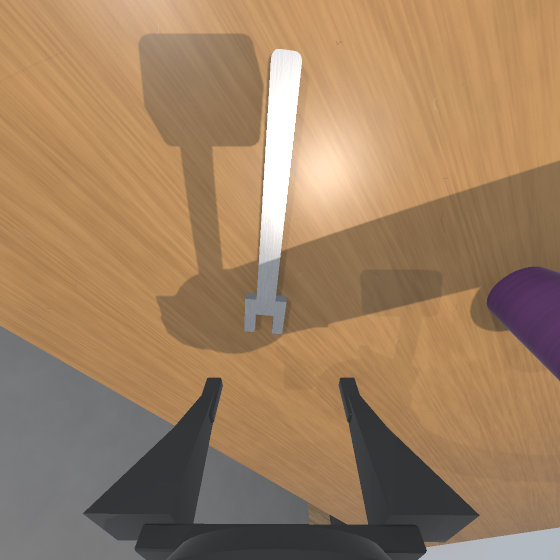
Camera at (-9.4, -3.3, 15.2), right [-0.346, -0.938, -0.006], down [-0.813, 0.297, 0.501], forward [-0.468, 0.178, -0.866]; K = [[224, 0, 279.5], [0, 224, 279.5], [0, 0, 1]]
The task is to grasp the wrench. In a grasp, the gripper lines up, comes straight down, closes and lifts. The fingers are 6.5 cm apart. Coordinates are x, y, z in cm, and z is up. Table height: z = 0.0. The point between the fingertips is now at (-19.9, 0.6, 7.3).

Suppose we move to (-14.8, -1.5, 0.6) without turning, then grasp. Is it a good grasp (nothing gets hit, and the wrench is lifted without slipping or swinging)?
Yes

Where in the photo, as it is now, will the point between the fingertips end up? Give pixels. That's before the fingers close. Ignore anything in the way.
(284, 245)

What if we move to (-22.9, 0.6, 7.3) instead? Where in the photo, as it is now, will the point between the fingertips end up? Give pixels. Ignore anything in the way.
(297, 411)

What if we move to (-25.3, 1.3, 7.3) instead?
(297, 432)

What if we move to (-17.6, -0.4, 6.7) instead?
(283, 341)

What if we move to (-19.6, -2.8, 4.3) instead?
(327, 326)
